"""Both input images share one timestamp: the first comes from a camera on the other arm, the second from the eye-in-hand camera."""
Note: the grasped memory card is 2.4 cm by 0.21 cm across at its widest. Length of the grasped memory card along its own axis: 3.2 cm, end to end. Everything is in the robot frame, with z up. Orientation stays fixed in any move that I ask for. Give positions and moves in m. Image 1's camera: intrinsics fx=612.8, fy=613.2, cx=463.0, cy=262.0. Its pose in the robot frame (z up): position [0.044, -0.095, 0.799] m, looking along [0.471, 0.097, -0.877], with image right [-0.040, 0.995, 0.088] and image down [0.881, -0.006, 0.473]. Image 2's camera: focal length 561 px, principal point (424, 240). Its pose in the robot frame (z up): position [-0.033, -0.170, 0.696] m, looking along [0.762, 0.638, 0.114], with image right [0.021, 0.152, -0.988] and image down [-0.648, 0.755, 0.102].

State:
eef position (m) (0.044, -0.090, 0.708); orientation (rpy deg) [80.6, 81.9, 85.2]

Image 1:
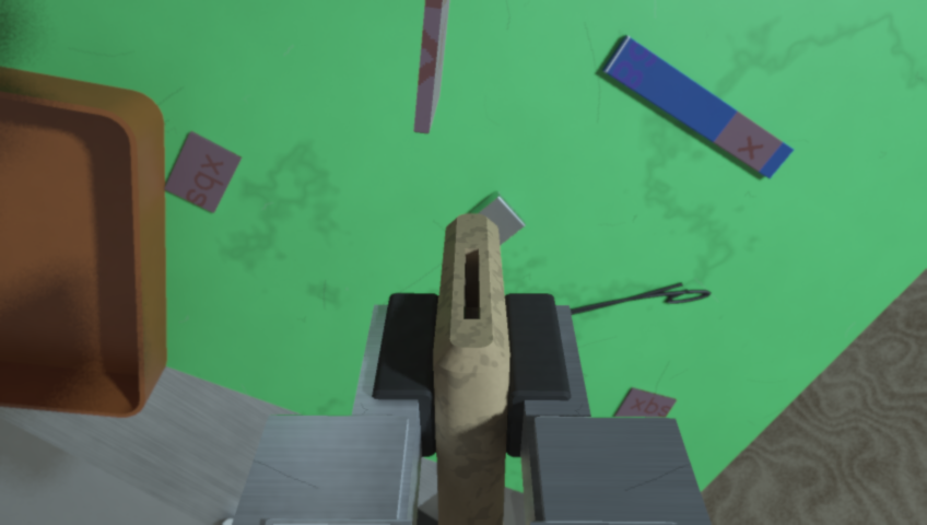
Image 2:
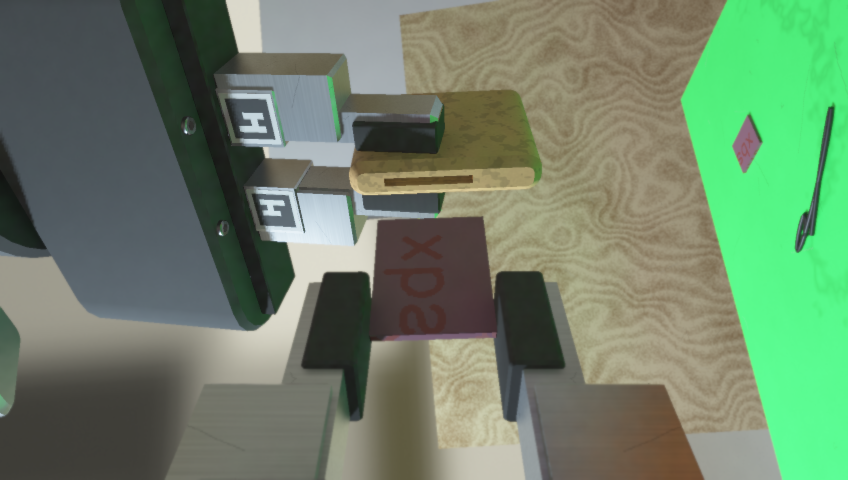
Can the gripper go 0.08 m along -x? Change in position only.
(-0.080, 0.000, 0.000)
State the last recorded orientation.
[80.6, 81.9, 85.2]
